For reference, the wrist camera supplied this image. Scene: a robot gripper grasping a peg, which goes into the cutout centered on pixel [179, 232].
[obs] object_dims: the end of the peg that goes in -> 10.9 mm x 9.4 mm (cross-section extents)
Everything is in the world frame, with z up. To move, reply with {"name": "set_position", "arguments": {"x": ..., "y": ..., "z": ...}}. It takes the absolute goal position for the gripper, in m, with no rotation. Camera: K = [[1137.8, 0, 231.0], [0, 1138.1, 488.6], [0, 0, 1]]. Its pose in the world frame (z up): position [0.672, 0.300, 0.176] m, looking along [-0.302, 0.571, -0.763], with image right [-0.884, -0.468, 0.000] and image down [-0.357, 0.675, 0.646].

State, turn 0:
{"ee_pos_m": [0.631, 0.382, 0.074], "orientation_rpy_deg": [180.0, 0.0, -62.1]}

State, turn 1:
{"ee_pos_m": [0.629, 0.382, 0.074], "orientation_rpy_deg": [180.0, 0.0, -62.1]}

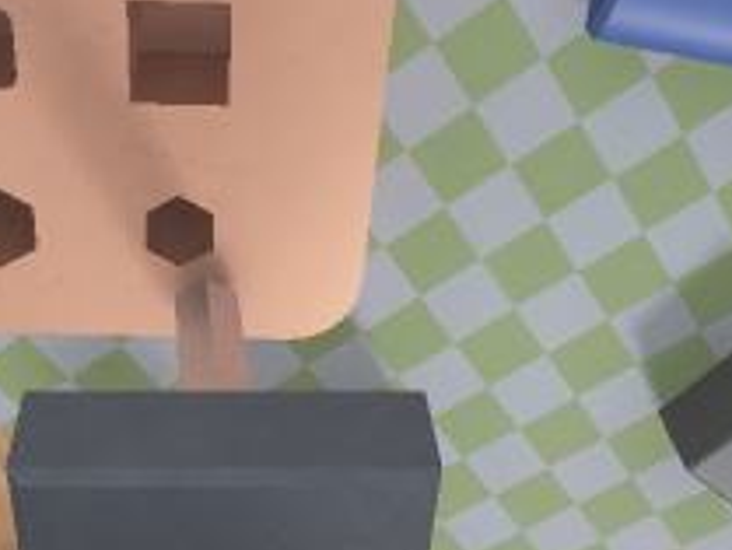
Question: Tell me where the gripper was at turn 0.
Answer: [0.631, 0.382, 0.074]
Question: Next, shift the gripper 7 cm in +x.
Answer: {"name": "set_position", "arguments": {"x": 0.699, "y": 0.382, "z": 0.074}}
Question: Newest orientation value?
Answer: [180.0, 0.0, -62.1]
